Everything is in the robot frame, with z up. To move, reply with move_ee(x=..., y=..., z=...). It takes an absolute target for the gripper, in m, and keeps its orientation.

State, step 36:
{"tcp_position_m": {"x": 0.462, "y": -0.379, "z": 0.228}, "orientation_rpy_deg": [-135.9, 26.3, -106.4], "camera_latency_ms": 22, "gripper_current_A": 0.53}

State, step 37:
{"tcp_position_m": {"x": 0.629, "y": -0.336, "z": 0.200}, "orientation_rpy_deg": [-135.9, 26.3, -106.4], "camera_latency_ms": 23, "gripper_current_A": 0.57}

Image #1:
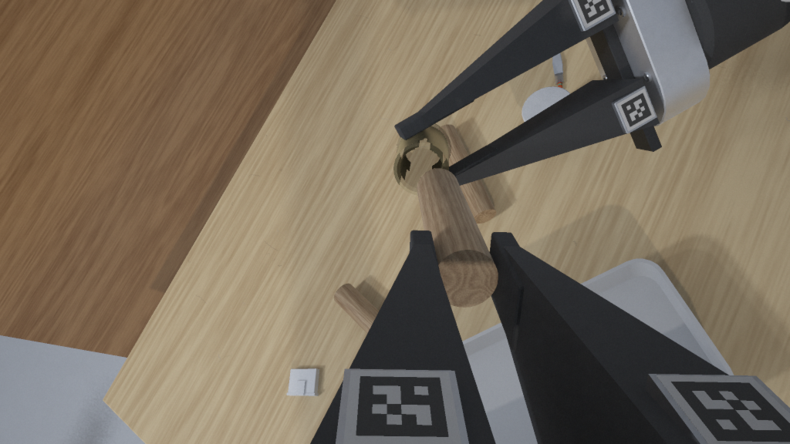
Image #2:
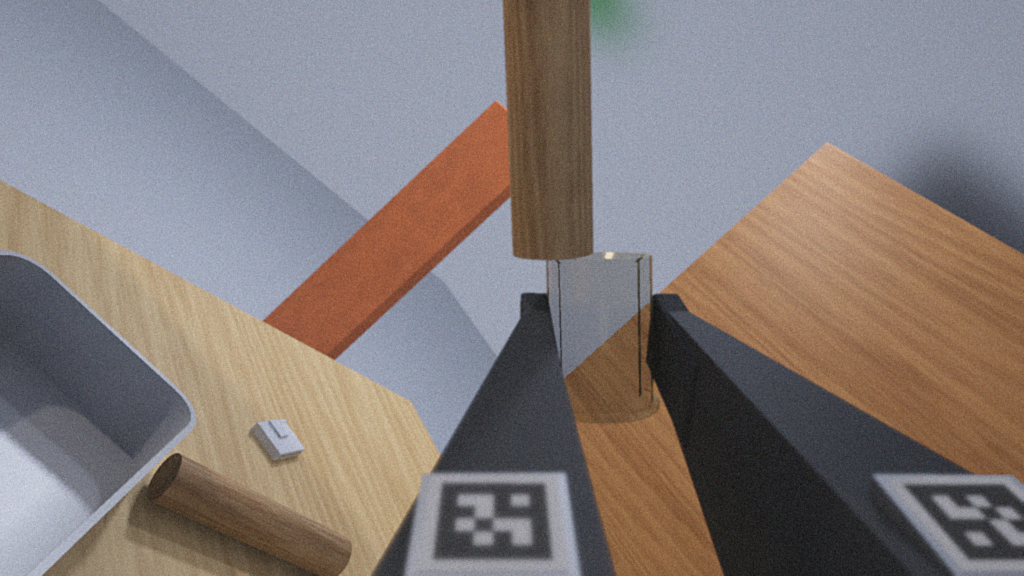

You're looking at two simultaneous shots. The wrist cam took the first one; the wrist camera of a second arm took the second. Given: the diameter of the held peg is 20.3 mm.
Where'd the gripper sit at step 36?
{"x": 0.462, "y": -0.379, "z": 0.228}
